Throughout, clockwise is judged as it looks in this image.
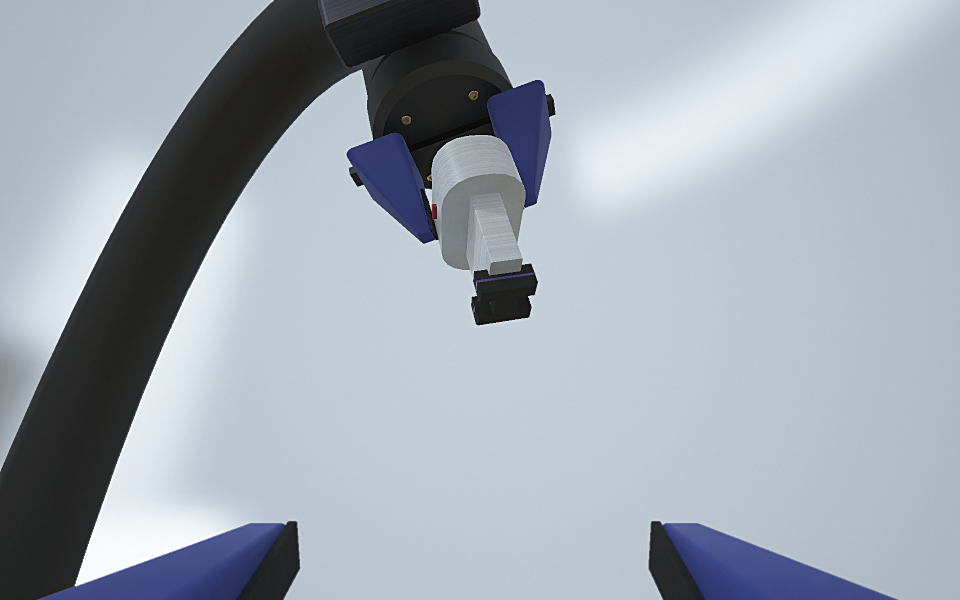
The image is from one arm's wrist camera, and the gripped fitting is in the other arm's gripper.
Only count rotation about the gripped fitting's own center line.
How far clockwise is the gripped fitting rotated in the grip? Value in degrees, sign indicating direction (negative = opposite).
18
